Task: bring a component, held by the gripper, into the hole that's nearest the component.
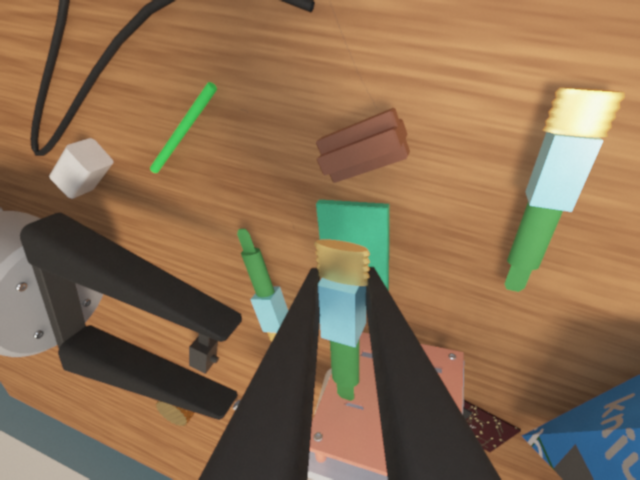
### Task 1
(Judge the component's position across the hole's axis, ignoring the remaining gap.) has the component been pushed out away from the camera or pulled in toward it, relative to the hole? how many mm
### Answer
pushed out away from the camera, 1.2 mm
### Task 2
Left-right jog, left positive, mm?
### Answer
-3.7 mm
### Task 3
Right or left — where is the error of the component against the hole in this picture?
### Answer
Left
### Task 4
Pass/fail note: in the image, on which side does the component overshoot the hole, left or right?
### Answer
Left
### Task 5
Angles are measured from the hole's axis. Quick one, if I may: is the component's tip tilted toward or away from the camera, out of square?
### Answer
Away
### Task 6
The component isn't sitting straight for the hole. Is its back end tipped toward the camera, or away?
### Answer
Toward
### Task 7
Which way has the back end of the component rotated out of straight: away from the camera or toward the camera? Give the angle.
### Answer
Toward the camera, 2°
